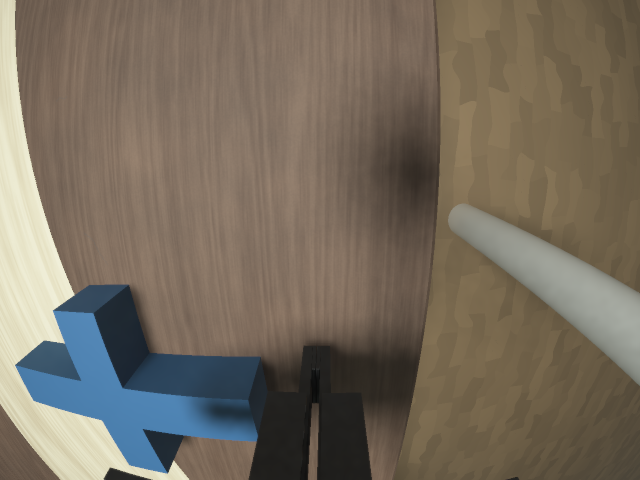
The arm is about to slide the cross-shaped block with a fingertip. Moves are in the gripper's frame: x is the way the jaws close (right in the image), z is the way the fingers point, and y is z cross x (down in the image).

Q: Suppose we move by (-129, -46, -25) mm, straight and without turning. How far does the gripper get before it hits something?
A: About 19 mm
